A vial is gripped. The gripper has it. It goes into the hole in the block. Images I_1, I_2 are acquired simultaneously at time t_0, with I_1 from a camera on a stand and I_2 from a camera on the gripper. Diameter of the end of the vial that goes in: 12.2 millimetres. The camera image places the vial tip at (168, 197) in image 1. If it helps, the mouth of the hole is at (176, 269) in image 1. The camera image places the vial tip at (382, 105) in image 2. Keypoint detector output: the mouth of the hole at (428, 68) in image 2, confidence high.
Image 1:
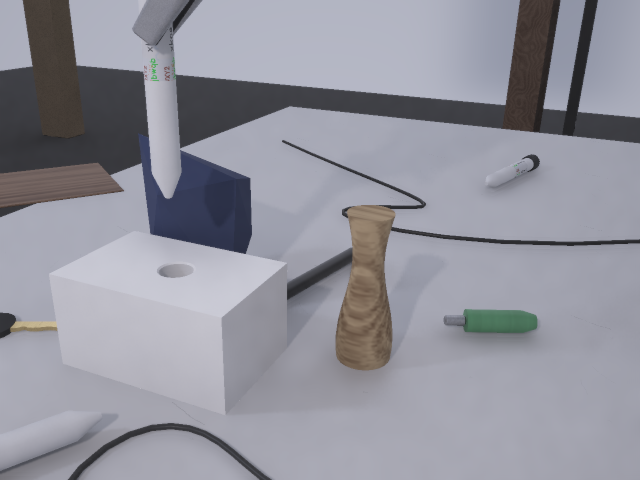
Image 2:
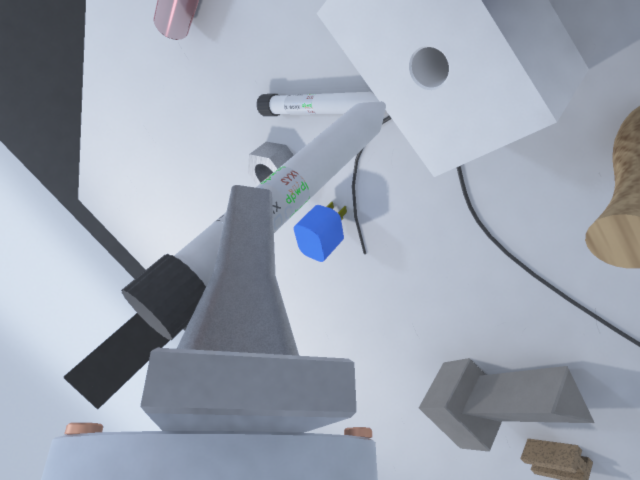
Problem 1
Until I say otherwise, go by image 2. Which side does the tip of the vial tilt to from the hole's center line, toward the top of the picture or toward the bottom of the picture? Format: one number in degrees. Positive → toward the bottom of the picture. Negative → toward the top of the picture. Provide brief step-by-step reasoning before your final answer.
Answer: Tip at (382, 105)
50 mm back along its center line: (291, 186)
If it were straight, that would be at (291, 185)
The difference has a component of 0.9 px toward the bottom of the picture
At about 3.61 px/mm, that's 0.9 / 3.61 = 0.2 mm
Its rear end leans asin(0.2 / 50) = 0° that way
=> 0
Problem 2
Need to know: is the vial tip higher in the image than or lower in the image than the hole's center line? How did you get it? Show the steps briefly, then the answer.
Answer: Tip at (382, 105), hole at (428, 68)
Gap along the axis ≈ 34.0 mm
Pushed straight in, it lands at (426, 66)
Its miss has a component of 3.3 px toward the top of the picture
Scale that way ≈ 2.61 px/mm
Offset = 3.3 / 2.61 = 1.3 mm
=> higher
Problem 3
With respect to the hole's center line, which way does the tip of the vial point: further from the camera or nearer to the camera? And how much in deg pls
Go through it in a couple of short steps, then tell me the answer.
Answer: If it were straight, the vial would be seen about 40° from end-on
It's seen about 40° from end-on
Its rear end leans 40 - 40 = 0°
=> 0 deg
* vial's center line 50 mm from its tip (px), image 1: (160, 77)
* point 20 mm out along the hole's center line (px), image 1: (173, 227)
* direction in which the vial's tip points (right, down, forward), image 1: [-0.03, 0.92, 0.39]
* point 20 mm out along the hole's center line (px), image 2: (404, 90)
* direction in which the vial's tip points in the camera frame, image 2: [0.59, -0.62, 0.52]
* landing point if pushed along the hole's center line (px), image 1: (173, 269)
